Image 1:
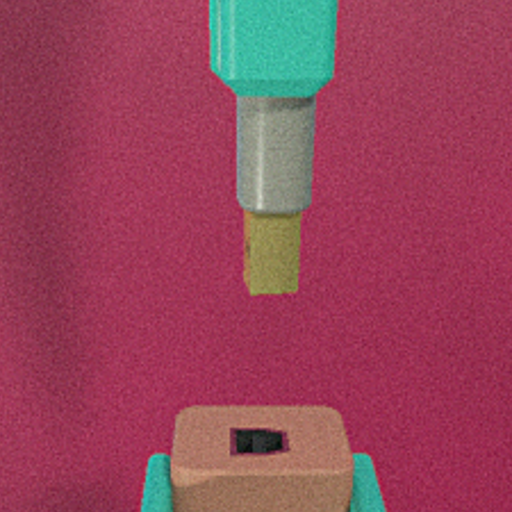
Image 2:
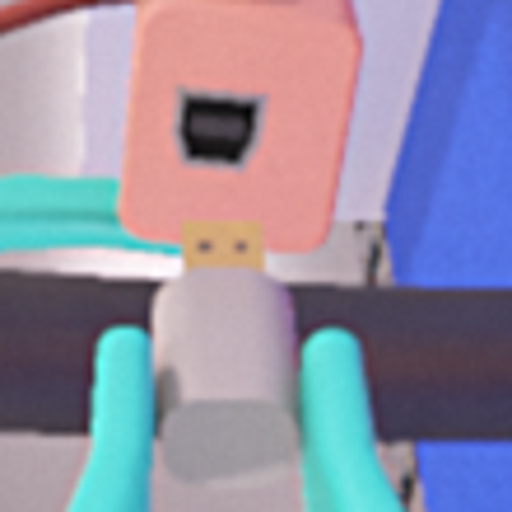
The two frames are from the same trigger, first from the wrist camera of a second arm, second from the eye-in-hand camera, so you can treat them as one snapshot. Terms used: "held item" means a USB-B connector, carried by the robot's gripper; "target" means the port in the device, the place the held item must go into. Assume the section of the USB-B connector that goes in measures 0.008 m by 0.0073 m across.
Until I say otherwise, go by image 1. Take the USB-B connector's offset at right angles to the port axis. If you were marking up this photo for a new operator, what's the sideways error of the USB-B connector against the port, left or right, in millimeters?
Right, 1.3 mm
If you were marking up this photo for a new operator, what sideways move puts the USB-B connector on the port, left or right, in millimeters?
Left, 1.3 mm
